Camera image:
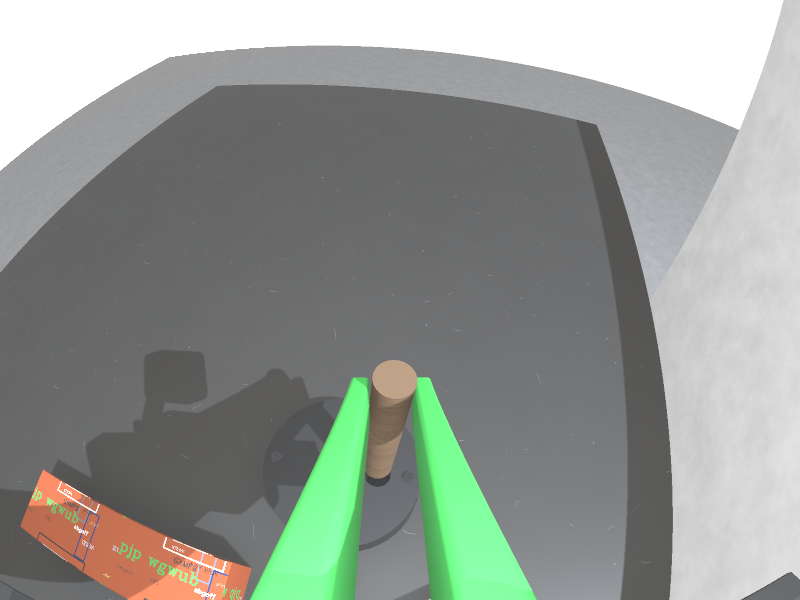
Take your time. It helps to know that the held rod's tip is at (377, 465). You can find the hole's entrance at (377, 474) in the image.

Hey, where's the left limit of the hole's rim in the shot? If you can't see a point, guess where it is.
(364, 475)
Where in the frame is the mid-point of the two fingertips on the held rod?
(390, 399)
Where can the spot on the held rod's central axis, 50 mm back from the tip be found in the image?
(385, 427)
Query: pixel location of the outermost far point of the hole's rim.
(376, 462)
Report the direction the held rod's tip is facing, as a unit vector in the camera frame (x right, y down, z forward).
[-0.11, 0.65, 0.75]
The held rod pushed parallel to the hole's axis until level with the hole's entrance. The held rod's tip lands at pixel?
(379, 483)
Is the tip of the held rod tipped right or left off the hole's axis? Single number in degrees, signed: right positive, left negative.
-5.3
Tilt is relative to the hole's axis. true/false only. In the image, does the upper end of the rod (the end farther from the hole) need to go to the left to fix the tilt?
true
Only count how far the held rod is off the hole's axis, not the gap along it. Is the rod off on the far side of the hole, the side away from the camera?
No
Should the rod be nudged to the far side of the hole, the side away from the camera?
Yes
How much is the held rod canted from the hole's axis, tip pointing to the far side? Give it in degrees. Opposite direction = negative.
0.9
